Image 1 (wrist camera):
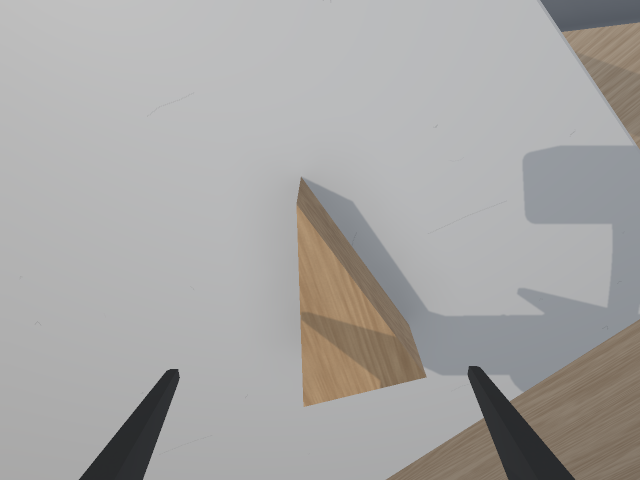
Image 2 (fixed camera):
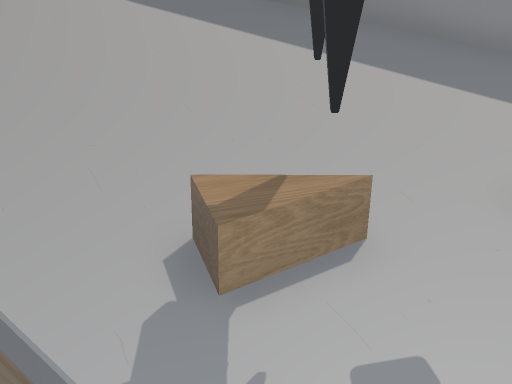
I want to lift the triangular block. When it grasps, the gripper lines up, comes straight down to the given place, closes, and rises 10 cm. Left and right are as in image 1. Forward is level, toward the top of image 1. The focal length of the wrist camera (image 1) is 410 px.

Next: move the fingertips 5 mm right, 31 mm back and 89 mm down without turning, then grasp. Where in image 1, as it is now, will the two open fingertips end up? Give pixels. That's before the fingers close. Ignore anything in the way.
[249, 303] and [413, 301]

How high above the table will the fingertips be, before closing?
15 mm

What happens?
It's held firmly, and lifts cleanly.
